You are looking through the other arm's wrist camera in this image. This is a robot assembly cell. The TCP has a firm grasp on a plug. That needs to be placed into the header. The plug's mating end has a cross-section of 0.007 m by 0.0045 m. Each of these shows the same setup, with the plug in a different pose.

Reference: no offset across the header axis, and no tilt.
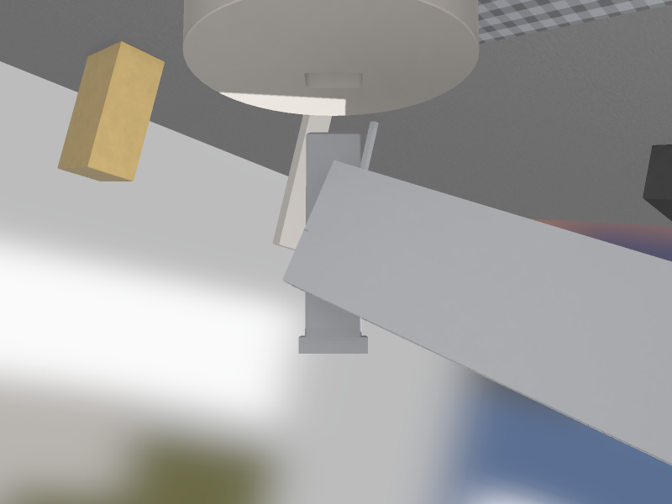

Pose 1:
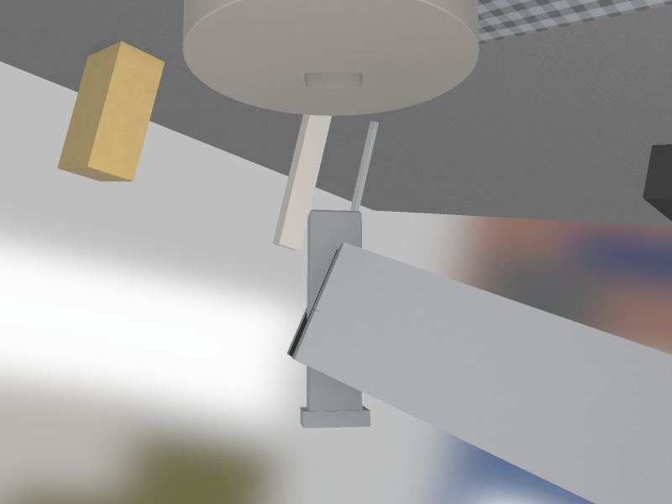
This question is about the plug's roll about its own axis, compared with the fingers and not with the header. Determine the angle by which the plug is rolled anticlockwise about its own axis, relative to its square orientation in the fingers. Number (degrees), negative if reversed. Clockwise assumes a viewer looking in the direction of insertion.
0
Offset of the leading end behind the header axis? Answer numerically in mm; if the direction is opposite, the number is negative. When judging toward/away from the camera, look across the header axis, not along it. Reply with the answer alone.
4.1
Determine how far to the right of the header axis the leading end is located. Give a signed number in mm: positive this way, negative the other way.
0.1
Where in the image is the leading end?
(334, 213)
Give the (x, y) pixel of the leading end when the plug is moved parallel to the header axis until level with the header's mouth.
(334, 92)

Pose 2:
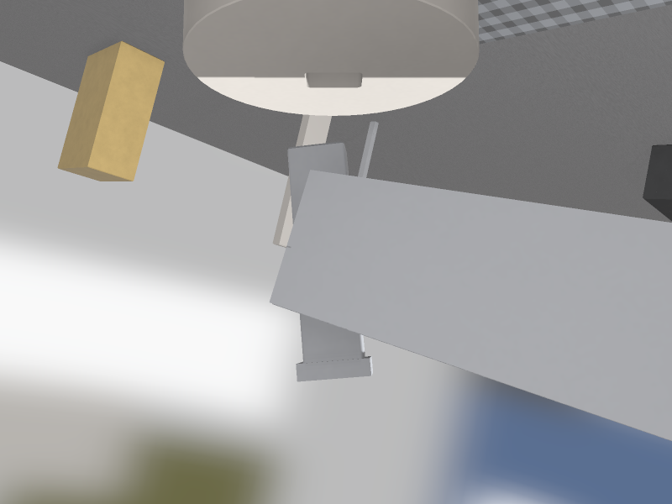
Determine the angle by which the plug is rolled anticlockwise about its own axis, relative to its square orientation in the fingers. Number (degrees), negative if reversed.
0
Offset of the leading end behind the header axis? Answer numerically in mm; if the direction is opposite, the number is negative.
-3.5
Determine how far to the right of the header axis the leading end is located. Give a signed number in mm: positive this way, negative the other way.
-2.1
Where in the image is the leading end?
(317, 149)
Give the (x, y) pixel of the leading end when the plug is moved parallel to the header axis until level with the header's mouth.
(317, 69)

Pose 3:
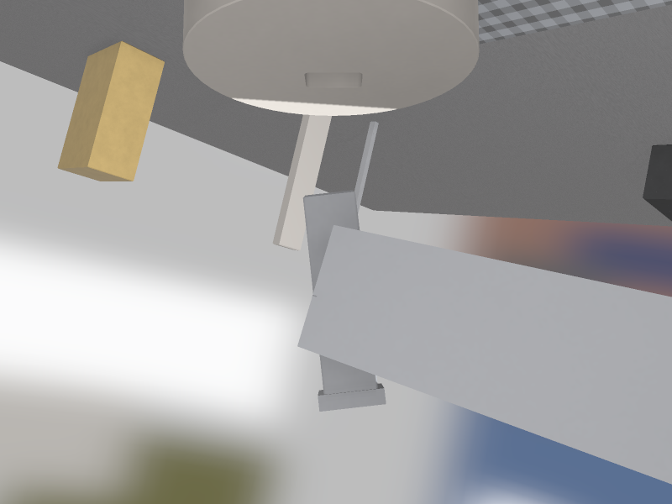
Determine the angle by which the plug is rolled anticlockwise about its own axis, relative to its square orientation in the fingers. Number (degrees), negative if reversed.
0
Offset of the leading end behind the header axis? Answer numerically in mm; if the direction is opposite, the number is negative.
3.3
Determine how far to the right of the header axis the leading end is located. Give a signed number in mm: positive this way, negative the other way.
-0.6
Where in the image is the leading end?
(329, 195)
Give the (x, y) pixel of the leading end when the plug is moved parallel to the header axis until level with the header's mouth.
(329, 89)

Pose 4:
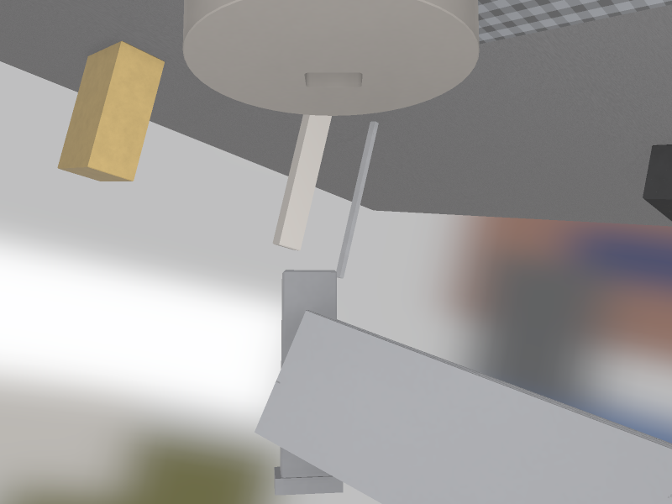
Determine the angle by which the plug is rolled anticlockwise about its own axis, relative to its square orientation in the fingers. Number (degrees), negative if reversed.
-8
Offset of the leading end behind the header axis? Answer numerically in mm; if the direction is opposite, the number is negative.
2.7
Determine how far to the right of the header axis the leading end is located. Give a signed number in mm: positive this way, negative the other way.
-3.2
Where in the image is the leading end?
(309, 270)
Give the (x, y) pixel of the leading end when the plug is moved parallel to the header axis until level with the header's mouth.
(310, 87)

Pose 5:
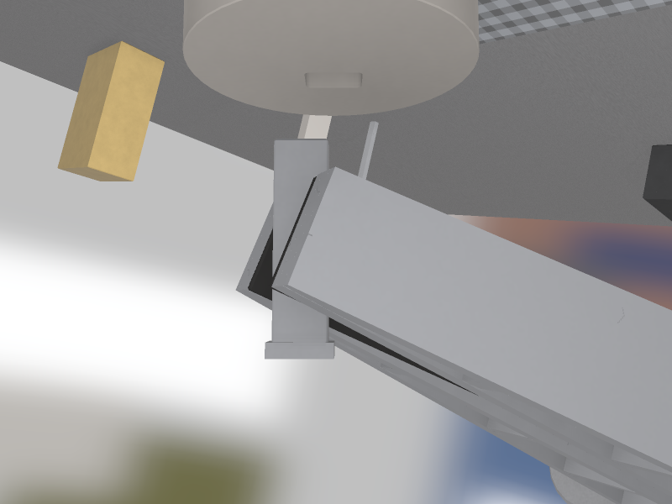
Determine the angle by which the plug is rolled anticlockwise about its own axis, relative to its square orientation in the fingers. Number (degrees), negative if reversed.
28
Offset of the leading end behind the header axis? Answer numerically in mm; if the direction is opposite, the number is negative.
0.6
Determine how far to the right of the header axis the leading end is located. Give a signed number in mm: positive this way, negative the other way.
-4.1
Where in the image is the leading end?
(302, 142)
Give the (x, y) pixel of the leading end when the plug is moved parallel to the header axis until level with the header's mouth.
(302, 81)

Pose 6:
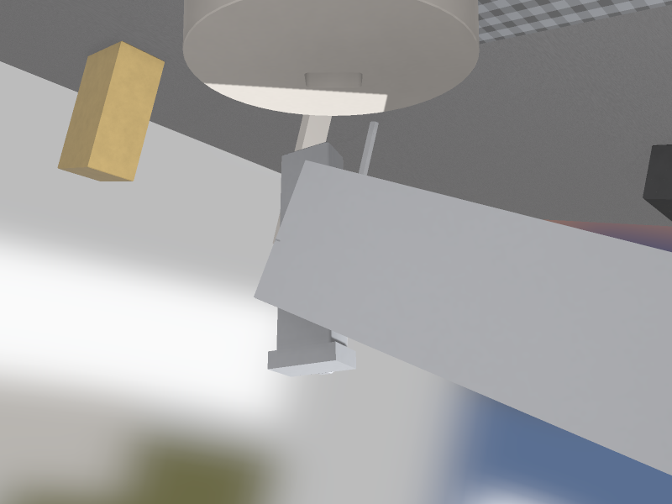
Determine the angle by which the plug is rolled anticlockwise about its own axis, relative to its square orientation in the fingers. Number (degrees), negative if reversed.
27
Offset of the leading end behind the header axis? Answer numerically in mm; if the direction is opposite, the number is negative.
-0.1
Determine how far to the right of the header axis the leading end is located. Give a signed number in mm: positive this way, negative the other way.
-2.8
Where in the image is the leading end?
(312, 155)
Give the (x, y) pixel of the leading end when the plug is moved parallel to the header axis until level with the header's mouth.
(312, 79)

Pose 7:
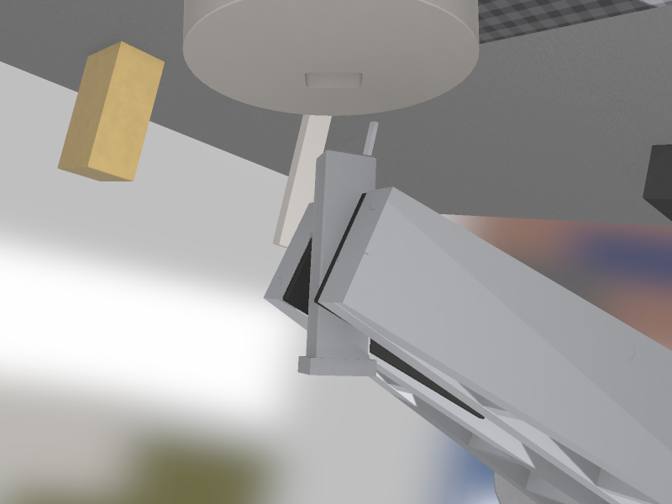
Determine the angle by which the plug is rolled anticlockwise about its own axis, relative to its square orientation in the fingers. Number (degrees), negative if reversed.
15
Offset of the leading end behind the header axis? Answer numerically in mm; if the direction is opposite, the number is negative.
0.0
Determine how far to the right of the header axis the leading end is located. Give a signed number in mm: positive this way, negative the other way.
1.6
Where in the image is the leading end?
(346, 156)
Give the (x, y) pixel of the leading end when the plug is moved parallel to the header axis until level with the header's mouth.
(346, 80)
